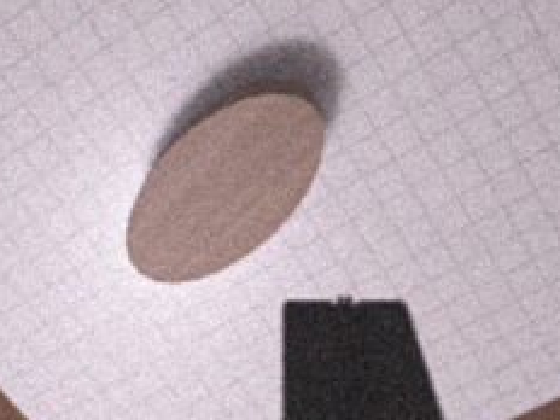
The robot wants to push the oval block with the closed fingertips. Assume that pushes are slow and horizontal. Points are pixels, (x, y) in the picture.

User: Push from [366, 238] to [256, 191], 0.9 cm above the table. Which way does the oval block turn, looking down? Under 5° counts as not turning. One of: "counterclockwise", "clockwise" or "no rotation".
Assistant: no rotation
